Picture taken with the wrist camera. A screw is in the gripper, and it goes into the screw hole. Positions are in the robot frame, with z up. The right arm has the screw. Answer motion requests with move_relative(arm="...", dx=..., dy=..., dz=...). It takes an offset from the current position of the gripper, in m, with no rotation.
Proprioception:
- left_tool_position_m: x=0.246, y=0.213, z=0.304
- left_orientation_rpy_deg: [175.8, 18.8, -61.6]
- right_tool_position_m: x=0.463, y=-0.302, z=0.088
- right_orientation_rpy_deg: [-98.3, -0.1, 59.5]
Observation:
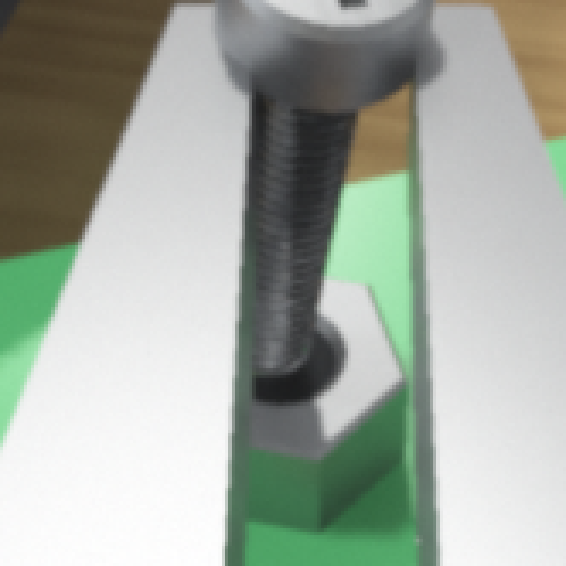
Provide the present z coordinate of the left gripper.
0.304 m
